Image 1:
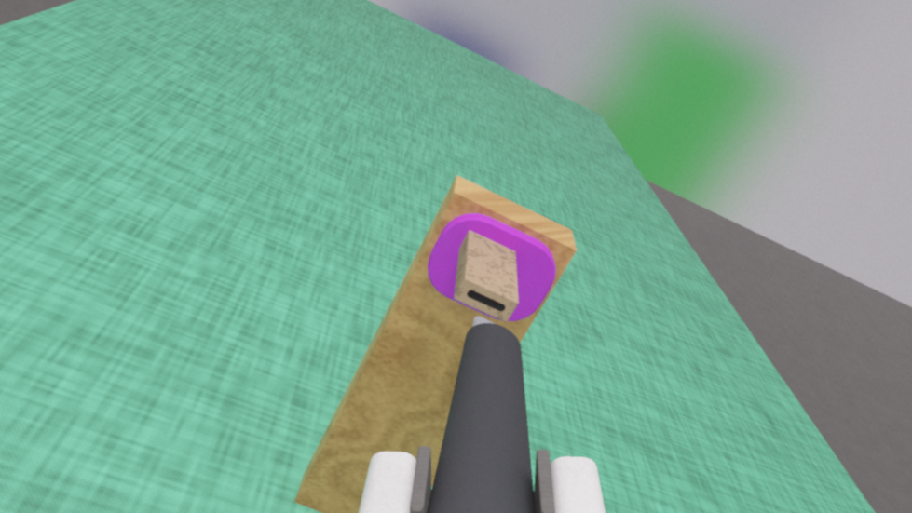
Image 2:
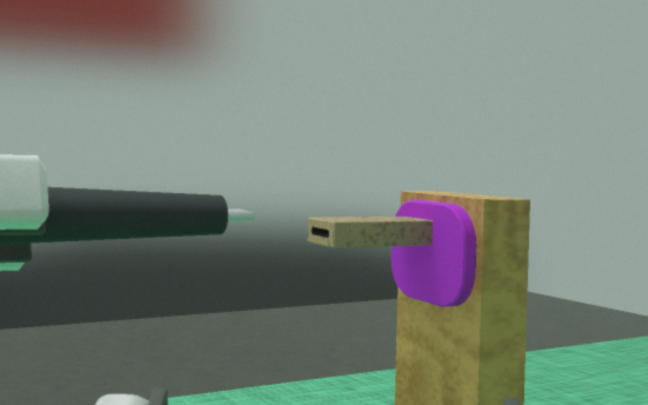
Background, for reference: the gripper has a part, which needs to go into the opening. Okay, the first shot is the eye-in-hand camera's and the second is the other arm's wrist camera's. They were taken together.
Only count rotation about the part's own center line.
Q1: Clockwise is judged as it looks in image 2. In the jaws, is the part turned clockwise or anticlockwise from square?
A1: Clockwise
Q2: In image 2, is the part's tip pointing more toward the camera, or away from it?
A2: Away
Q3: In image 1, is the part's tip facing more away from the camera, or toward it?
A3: Away
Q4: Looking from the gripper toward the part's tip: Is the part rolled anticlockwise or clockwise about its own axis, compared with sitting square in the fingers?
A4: Clockwise
